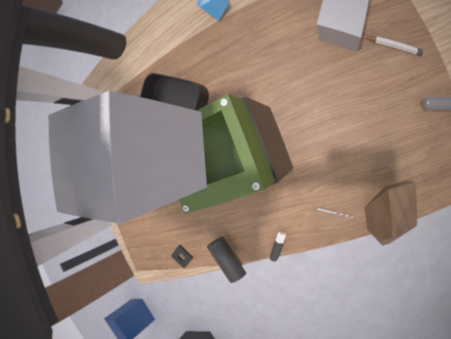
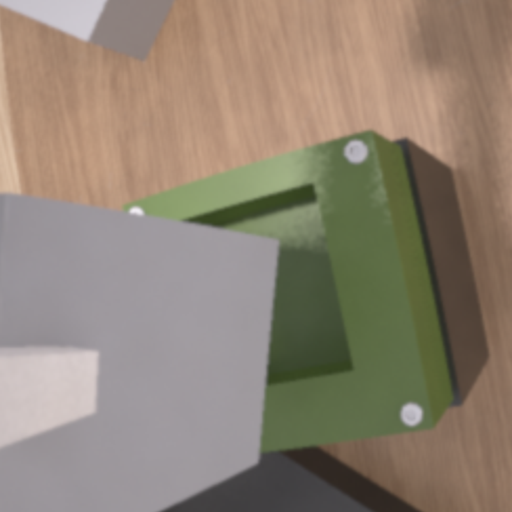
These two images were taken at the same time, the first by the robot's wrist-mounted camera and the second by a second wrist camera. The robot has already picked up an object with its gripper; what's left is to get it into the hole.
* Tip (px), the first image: (172, 152)
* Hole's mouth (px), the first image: (206, 151)
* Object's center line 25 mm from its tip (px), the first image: (152, 153)
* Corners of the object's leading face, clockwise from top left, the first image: (143, 121), (201, 112), (207, 187), (148, 187)
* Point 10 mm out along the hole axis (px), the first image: (200, 152)
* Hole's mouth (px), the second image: (248, 295)
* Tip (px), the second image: (173, 339)
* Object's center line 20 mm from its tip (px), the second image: (128, 344)
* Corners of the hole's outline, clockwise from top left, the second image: (153, 228), (313, 182), (354, 370), (190, 398)
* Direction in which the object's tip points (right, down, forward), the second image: [0.34, -0.09, 0.94]
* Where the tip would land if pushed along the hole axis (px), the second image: (236, 322)
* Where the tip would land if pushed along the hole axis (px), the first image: (197, 148)
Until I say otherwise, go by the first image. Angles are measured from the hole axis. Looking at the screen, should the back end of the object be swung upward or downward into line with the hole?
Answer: downward
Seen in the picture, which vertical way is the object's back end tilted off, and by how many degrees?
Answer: Up, 2°
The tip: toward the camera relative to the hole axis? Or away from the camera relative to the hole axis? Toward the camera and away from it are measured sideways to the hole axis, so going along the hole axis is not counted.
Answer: Away
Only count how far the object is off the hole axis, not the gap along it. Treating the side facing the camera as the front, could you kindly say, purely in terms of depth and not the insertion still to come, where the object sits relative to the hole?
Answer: Behind it
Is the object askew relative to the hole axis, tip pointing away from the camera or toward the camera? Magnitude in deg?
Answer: 5° away
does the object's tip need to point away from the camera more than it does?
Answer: no
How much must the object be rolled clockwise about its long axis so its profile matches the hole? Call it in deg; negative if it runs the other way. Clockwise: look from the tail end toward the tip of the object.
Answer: -17
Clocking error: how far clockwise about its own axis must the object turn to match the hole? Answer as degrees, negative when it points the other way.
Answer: -17
